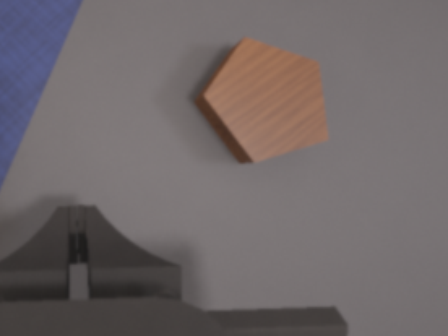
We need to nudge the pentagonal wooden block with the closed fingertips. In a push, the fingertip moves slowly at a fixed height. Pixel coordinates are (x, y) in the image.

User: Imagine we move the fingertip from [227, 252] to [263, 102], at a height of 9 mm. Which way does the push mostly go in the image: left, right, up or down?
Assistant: up

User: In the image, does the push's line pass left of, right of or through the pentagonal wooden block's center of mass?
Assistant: Through it

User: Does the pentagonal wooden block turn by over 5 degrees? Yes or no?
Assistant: No
